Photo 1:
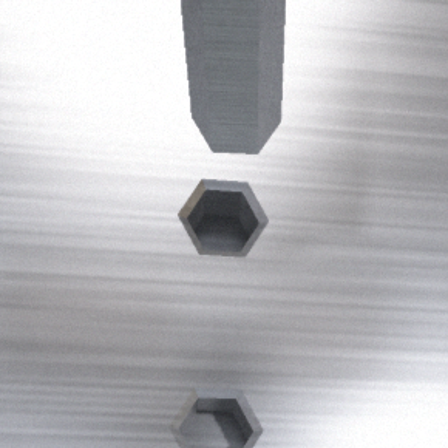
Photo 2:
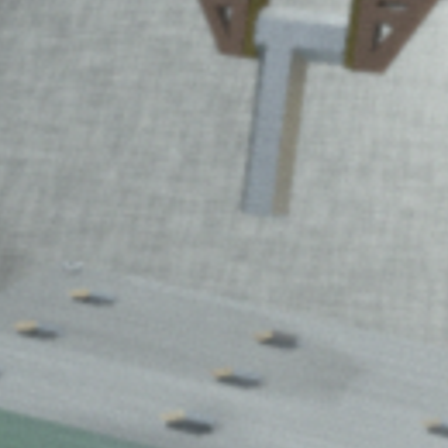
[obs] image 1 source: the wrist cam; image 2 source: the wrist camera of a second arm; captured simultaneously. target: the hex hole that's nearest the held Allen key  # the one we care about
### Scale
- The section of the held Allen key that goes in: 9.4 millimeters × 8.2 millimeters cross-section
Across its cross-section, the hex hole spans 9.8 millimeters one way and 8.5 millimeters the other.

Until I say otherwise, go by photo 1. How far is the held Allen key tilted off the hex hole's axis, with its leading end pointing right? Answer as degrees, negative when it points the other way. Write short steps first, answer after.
Leading end at [236, 122]
10 mm back along its center line: [234, 64]
If it were straight, that would be at [241, 79]
The difference has a component of 8.9 px left
At about 10.48 px/mm, that's 8.9 / 10.48 = 0.8 mm
Its back end leans asin(0.8 / 10) = 5° that way, so its leading end points right
Answer: 5
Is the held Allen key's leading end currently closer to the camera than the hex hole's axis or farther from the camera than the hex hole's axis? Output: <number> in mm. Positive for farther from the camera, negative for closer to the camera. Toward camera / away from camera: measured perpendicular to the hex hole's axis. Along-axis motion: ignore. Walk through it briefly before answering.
Photo 1: leading end at [236, 122], hex hole at [223, 217]
Photo 2: leading end at [263, 215], hex hole at [239, 377]
Let g be the gap along the axis, d the offset away from photo 1's camera, and s the offset to the right in photo 1
s ≈ 0.1 mm
In photo 1 it looks 10.0 mm out along the axis: 0.33 g + 0.94 d = 10.0
In photo 2 it looks 30.3 mm out along the axis: 0.95 g + 0.31 d - 0.11 s = 30.3
Solving: g = 32.1 mm, d = -0.6 mm
Answer: -0.6
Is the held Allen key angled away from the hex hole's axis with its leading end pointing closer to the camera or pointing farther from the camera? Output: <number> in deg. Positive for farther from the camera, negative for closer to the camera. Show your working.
If it were straight, the held Allen key would be seen about 24° from end-on
It's seen about 33° from end-on
Its back end leans 33 - 24 = 9° farther from the camera, so its leading end points closer to the camera
Answer: -9
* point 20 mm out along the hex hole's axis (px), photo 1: [230, 160]
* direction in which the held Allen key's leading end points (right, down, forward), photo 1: [-0.10, 0.31, 0.94]
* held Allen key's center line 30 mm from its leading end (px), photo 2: [284, 55]
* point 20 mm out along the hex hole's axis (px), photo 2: [254, 278]
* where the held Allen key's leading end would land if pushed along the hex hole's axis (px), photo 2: [238, 378]
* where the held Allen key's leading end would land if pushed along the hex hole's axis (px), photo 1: [223, 223]
